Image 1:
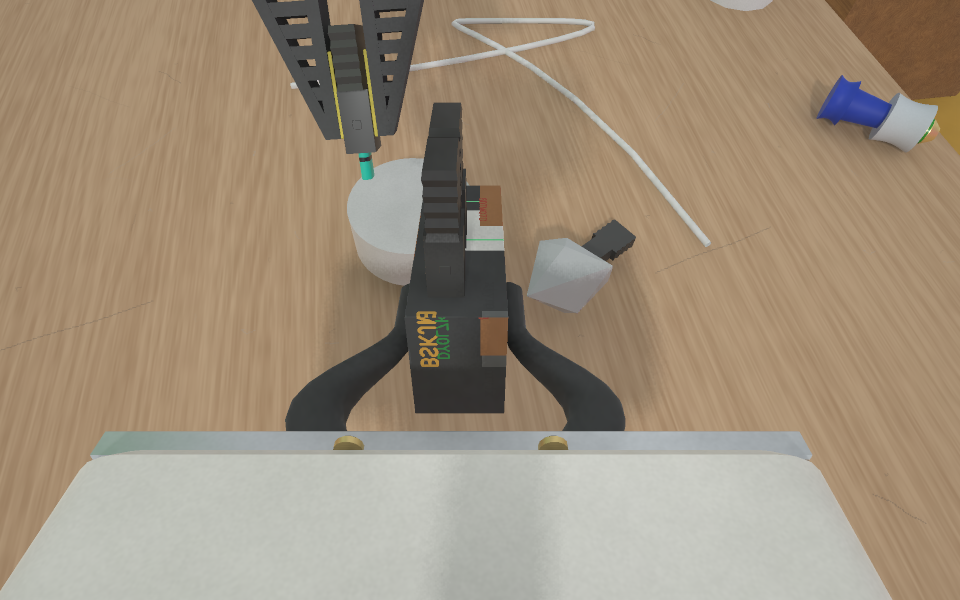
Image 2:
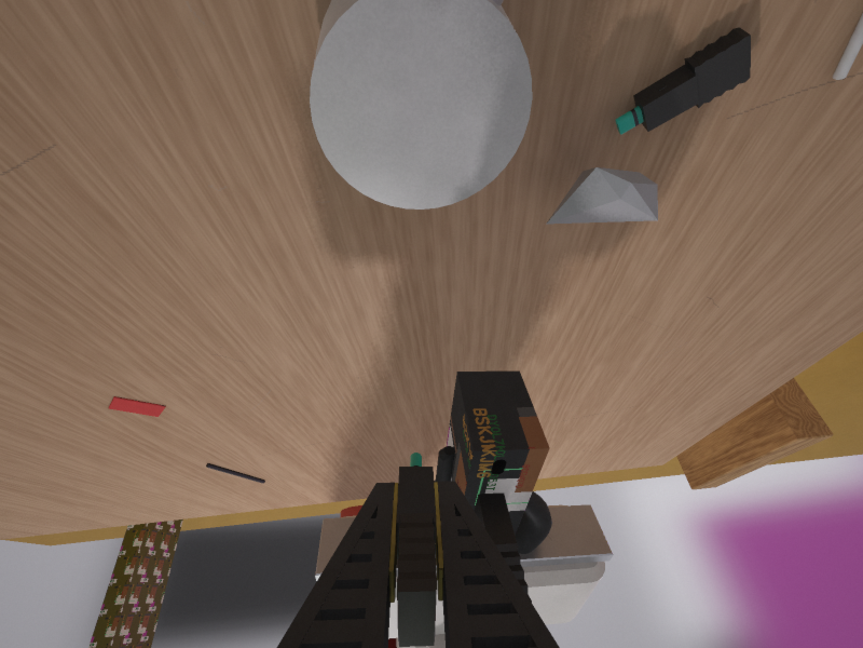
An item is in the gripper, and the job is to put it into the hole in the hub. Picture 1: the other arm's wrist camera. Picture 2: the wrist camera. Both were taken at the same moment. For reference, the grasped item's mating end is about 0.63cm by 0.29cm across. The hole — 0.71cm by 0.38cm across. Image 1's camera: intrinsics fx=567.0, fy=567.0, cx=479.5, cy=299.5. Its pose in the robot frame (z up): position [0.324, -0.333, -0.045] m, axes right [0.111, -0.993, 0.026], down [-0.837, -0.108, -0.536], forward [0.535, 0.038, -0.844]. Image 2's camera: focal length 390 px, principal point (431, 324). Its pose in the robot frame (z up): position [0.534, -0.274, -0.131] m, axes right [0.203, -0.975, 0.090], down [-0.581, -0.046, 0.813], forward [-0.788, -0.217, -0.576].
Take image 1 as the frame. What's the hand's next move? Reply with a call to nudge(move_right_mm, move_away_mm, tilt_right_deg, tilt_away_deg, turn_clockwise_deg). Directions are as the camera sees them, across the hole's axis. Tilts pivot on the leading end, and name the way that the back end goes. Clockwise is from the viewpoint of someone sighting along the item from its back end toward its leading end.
nudge(22.4, -10.8, 2, -15, 2)
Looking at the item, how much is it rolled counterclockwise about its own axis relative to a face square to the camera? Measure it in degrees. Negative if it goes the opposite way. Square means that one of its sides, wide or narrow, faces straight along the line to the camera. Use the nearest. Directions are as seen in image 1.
-10
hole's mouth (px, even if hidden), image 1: (453, 199)
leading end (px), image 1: (368, 177)
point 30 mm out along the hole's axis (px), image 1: (449, 86)
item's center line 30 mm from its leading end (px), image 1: (351, 60)
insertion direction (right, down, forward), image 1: [0.00, 0.77, 0.64]
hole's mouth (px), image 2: (498, 467)
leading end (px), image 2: (416, 461)
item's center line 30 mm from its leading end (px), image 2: (416, 573)
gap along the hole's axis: 2 mm
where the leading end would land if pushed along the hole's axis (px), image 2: (415, 453)
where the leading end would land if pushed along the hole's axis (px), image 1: (369, 185)
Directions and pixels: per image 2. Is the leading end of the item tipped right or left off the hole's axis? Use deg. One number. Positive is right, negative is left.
1
